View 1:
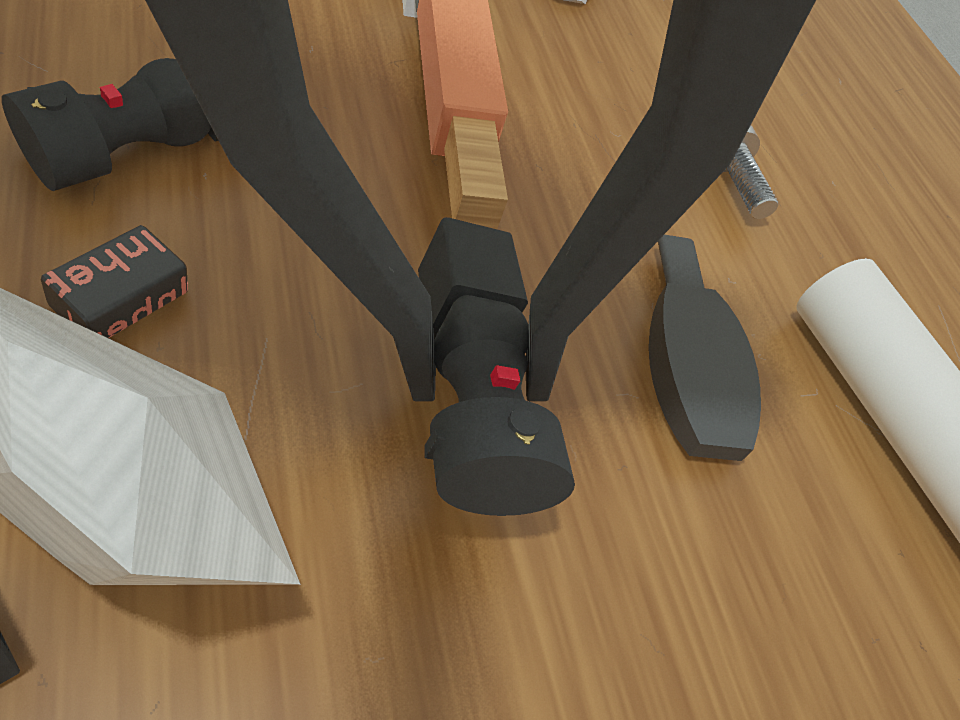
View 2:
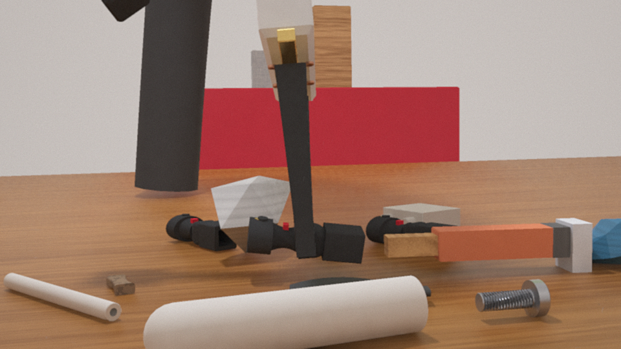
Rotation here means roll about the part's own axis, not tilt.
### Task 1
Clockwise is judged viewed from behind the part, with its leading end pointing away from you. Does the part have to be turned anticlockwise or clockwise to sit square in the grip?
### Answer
Anticlockwise
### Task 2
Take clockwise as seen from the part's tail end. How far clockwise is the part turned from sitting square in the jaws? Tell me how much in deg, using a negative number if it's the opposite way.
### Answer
+23
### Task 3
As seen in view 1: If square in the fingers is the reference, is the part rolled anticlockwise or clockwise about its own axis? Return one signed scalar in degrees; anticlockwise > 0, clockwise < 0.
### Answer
-23
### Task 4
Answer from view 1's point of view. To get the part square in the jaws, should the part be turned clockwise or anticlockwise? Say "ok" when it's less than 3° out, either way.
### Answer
Anticlockwise
